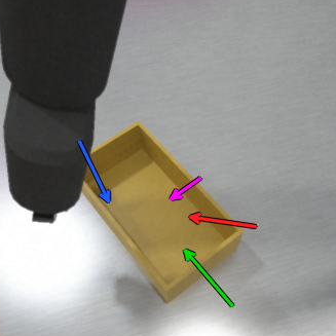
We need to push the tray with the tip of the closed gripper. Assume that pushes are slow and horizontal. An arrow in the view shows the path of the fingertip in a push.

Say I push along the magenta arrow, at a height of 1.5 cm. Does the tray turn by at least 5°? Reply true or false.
false

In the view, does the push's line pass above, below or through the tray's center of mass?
Through it

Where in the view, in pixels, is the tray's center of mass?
[153, 210]
